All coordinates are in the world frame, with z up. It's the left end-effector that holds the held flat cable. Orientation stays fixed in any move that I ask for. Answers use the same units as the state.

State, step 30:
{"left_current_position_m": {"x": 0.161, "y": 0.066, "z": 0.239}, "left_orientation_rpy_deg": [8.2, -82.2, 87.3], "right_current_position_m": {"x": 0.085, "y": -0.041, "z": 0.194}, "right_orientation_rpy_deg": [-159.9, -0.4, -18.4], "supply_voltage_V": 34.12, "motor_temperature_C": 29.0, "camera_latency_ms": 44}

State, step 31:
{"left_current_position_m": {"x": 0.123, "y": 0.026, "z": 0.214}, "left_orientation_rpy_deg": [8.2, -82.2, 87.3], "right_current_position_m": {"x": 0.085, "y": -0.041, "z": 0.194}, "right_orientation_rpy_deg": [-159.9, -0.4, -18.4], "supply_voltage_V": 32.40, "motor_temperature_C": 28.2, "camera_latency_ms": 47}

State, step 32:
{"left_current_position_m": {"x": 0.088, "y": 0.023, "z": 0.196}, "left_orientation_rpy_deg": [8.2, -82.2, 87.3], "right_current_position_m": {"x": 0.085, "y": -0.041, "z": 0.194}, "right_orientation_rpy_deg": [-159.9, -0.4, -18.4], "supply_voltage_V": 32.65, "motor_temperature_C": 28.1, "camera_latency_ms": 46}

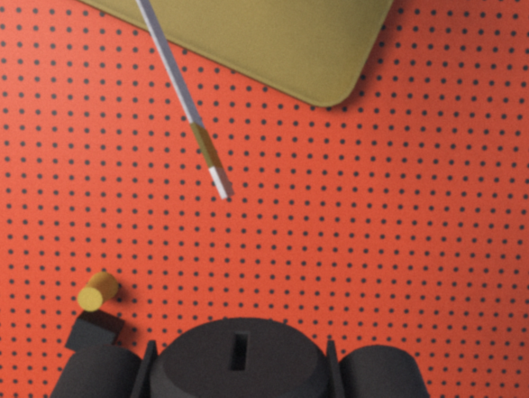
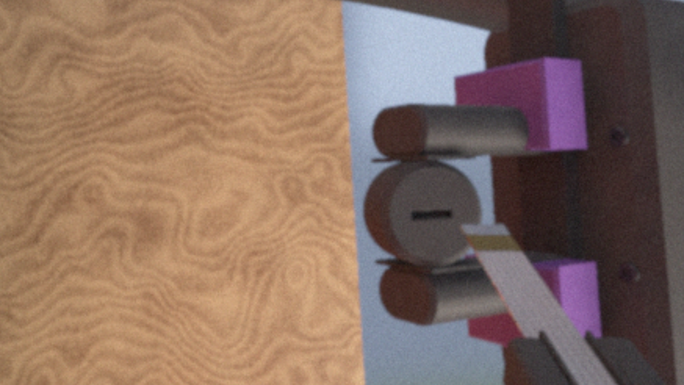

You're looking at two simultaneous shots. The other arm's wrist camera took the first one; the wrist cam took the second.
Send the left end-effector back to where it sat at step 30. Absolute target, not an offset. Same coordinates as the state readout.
{"x": 0.161, "y": 0.066, "z": 0.239}
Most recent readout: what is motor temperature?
28.1 C
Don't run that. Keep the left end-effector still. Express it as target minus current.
{"x": 0.000, "y": 0.000, "z": 0.000}
